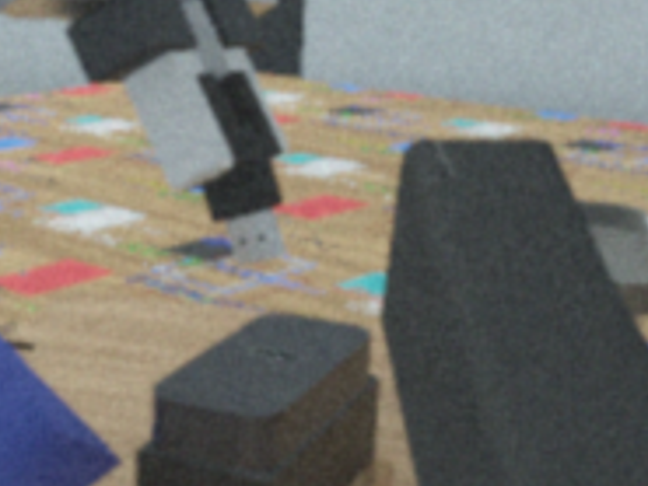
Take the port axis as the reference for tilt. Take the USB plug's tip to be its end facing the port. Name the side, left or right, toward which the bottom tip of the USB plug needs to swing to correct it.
left
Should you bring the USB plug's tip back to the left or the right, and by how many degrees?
The left, 19°
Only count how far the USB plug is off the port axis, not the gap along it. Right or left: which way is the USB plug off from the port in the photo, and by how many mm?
Left, 4.2 mm
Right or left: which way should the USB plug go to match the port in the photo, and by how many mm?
Right, 4.2 mm
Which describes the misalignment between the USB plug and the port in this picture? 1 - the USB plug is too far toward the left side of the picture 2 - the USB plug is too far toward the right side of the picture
1
